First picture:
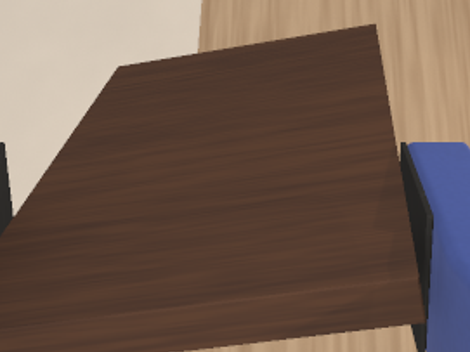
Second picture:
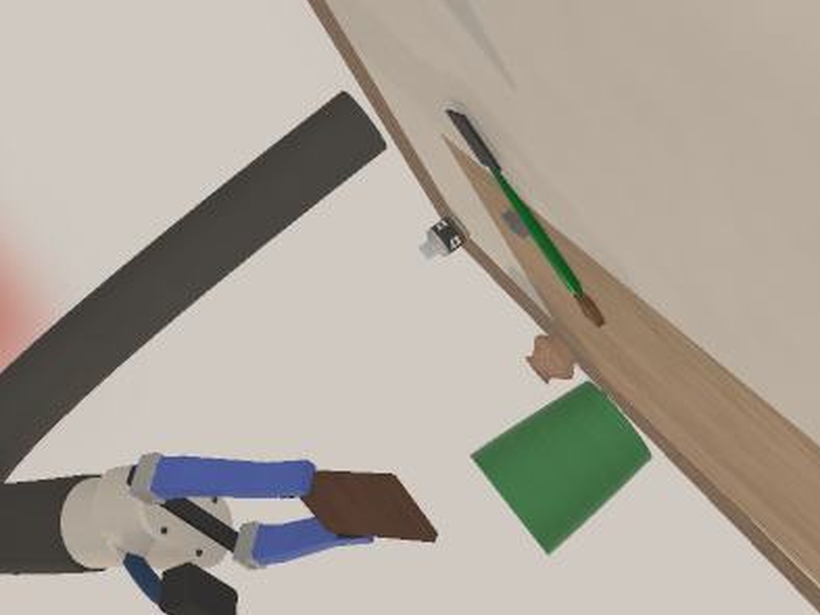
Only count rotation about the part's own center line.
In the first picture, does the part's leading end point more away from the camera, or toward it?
away

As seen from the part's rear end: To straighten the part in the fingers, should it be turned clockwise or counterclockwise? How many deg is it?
clockwise, 11°
